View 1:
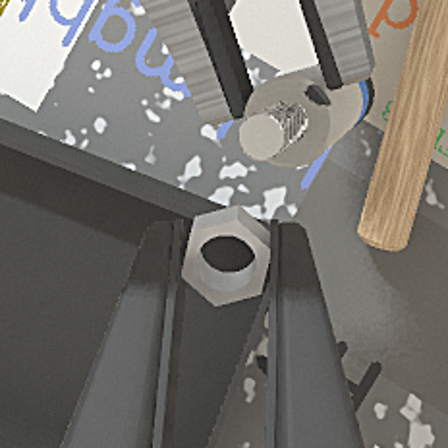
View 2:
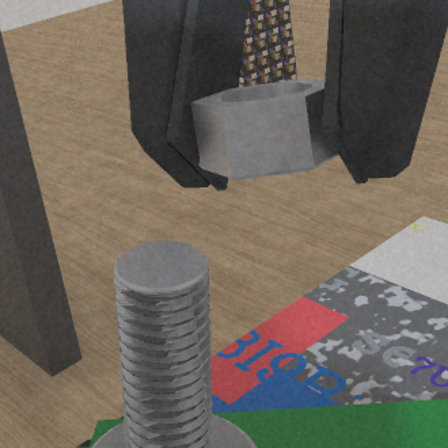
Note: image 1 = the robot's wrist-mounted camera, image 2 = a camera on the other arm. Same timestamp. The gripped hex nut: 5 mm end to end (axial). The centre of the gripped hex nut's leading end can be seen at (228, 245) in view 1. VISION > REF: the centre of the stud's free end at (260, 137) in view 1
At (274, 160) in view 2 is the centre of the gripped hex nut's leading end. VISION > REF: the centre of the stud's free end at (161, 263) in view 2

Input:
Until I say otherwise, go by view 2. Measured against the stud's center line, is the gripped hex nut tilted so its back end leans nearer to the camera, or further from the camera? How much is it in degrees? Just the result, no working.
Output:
Further, 12.3°

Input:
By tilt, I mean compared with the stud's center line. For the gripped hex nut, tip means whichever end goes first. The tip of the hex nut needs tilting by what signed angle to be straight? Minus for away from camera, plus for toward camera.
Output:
-12.3°

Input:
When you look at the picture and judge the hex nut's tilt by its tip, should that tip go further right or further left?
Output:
The tip should go further left.

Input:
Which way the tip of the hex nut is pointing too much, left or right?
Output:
It points too much to the right.

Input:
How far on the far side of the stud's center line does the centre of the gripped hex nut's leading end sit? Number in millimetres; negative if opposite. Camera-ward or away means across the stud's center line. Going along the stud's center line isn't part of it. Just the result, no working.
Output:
11.3

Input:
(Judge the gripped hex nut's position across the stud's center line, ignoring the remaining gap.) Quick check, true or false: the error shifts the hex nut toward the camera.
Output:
False
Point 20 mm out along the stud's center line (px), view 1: (214, 162)
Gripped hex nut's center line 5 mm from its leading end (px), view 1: (226, 263)
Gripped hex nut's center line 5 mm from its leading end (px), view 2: (264, 93)
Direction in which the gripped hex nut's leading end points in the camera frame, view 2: [0.15, 0.97, 0.20]
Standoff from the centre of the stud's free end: 1.7 mm
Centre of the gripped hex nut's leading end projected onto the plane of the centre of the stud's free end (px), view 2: (274, 180)
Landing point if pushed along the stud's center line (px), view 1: (232, 242)

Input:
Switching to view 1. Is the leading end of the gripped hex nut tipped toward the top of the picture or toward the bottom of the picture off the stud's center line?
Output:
Up

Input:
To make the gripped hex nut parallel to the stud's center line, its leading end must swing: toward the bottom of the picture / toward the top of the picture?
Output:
Down

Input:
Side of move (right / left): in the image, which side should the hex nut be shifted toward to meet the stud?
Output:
Right
